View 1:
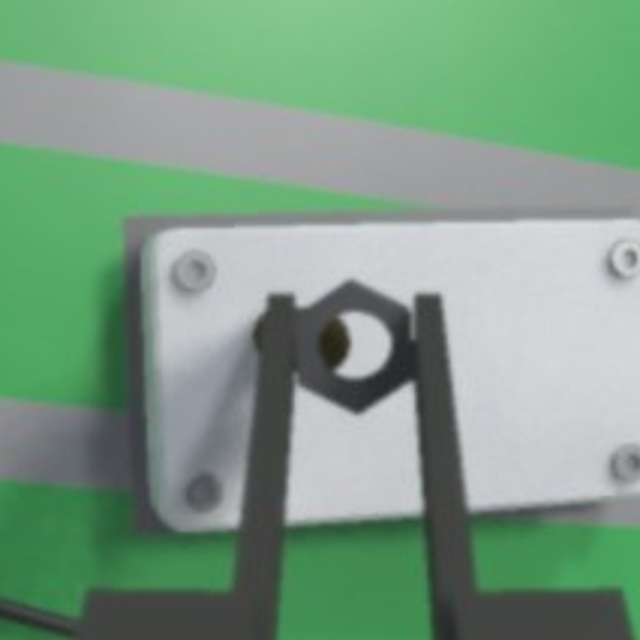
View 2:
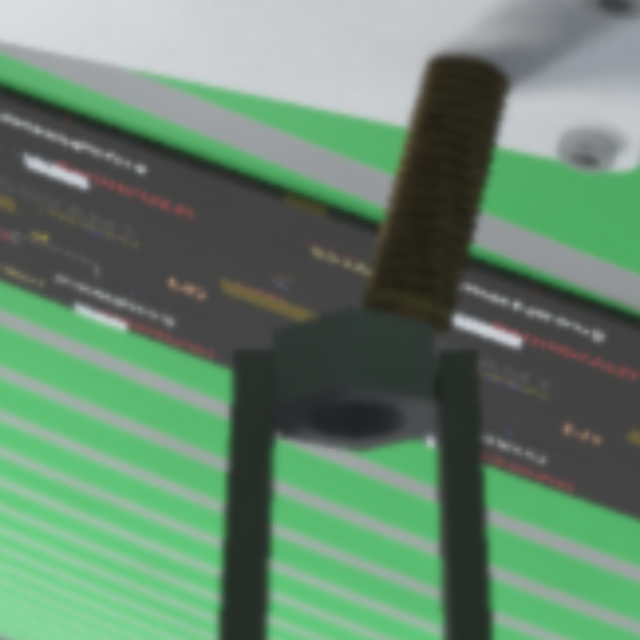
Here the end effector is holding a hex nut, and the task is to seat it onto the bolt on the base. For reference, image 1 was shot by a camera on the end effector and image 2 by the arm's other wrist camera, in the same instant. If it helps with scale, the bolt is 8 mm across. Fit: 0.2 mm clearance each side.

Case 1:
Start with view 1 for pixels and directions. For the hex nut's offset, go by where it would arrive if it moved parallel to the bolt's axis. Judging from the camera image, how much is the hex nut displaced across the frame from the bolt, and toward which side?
3 mm toward the right
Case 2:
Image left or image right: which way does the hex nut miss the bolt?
Image right
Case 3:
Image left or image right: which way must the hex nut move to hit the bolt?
Image left
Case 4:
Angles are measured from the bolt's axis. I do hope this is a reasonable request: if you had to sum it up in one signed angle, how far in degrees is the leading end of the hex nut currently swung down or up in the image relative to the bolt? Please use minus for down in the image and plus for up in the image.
+5°
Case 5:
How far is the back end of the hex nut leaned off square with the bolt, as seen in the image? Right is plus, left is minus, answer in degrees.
-14°
